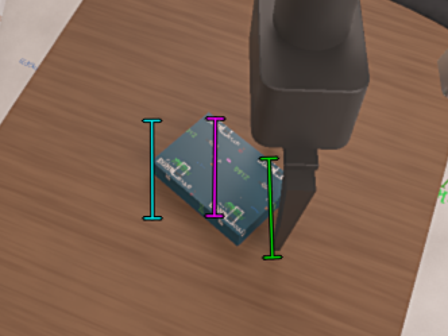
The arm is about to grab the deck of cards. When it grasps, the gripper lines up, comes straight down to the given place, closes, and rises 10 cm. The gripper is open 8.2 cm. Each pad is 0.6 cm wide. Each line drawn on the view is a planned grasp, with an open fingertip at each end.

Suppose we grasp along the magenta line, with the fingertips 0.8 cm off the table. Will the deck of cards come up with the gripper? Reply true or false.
false
